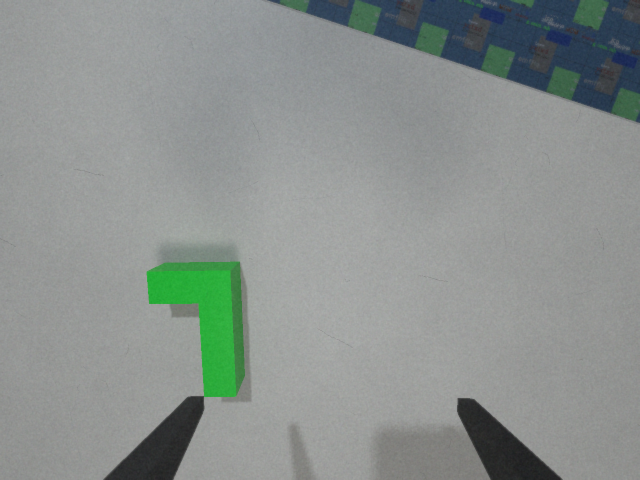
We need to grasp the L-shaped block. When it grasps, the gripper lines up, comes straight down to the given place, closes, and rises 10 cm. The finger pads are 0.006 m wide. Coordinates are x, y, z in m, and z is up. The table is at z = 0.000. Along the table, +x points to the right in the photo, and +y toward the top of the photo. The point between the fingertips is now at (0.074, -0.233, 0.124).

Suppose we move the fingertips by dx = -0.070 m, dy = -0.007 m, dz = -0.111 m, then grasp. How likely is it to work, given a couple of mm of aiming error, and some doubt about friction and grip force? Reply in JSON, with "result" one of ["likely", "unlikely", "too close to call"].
{"result": "likely"}
